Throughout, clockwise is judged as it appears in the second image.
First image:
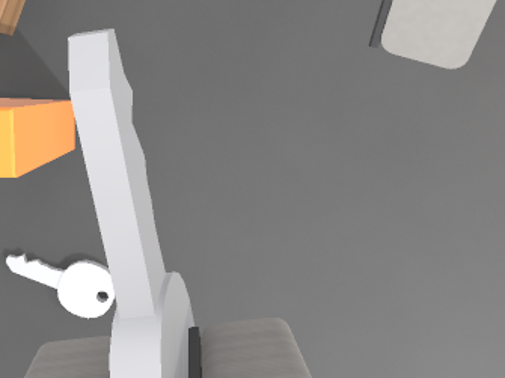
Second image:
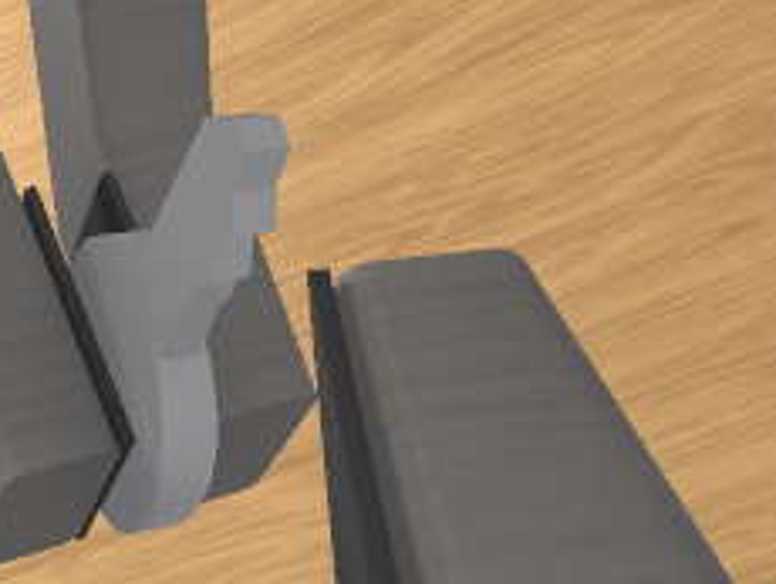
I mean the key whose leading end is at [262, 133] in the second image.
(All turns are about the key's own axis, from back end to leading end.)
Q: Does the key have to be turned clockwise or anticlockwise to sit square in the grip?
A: Anticlockwise
